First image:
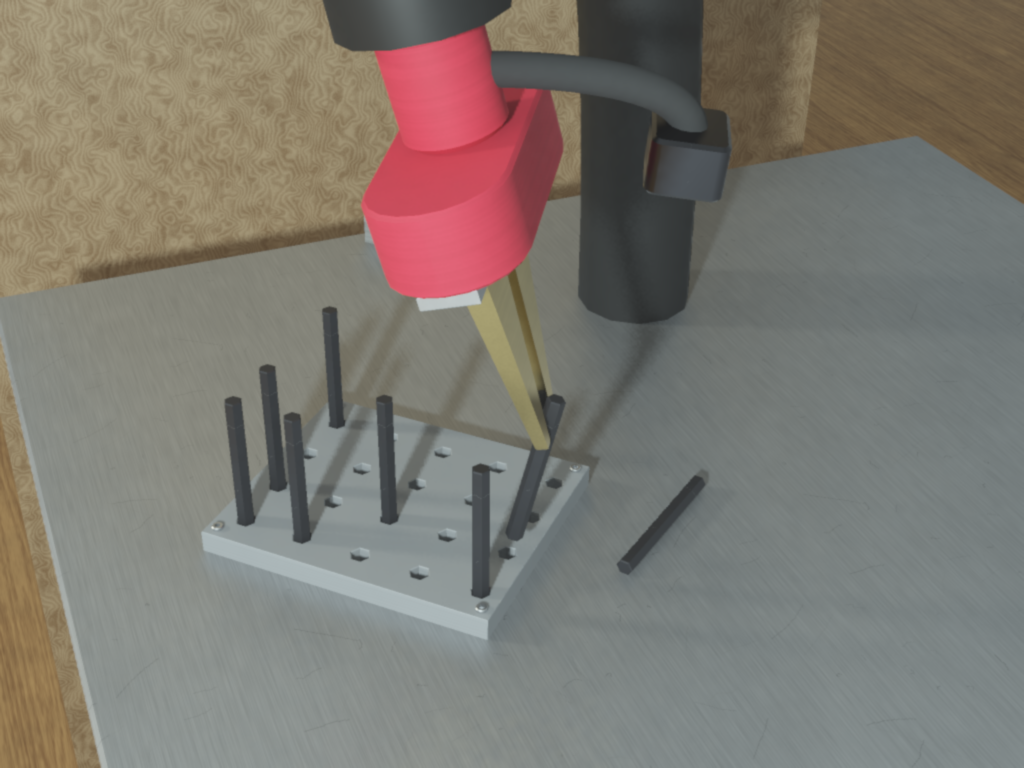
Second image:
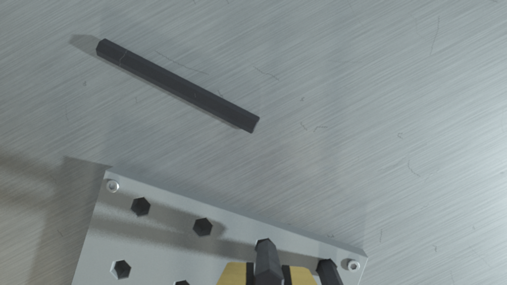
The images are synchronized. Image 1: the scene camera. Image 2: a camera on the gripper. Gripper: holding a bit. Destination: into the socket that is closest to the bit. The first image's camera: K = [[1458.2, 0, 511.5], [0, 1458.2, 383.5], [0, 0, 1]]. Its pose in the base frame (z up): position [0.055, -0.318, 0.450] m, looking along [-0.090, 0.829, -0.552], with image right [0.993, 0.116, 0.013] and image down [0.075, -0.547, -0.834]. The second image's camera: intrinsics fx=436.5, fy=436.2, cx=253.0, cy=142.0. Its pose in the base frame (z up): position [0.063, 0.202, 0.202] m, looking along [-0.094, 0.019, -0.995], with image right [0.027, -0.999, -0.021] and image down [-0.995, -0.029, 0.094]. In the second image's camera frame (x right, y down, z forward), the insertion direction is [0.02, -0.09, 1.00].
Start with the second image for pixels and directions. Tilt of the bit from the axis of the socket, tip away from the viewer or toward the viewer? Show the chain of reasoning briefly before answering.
If it were straight, the bit would be seen about 19° from end-on
It's seen about 6° from end-on
Its tail end leans 19 - 6 = 13° toward the viewer, so its tip points away from the viewer
Answer: away
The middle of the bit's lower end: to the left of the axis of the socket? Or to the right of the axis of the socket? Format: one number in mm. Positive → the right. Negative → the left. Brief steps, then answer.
Tip at [266, 249], socket at [264, 247]
Gap along the axis ≈ 11.0 mm
Pushed straight in, it lands at [266, 241]
Its miss has a component of 1.9 px to the right
Scale that way ≈ 2.23 px/mm
Offset = 1.9 / 2.23 = 0.9 mm
Answer: 0.9
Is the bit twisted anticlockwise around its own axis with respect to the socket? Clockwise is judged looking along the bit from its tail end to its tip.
yes
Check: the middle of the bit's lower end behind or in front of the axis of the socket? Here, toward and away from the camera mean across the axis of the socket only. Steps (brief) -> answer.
The second image: tip at [266, 249], socket at [264, 247]
The first image: tip at [513, 535], socket at [507, 552]
Let g be the gap along the axis, d the offset away from the second image's camera, and s the offset to the right in the second image
s ≈ 0.8 mm
In the second image it looks 0.7 mm out along the axis: 0.33 g + 0.95 d - 0.01 s = 0.7
In the first image it looks 7.7 mm out along the axis: 0.76 g + 0.04 d - 0.64 s = 7.7
Solving: g = 11.0 mm, d = -3.1 mm
Answer: in front
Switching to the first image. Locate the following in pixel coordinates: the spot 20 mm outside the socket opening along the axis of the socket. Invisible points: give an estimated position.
[507, 519]
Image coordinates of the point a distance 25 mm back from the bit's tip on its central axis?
[526, 494]
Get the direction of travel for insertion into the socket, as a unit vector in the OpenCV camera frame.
[-0.01, 0.83, 0.55]
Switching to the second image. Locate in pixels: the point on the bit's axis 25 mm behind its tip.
[266, 257]
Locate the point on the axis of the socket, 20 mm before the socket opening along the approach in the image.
[264, 264]
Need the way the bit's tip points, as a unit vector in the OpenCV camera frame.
[0.02, 0.13, 0.99]
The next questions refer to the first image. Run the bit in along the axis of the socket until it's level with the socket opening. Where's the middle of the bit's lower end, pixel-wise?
[513, 554]
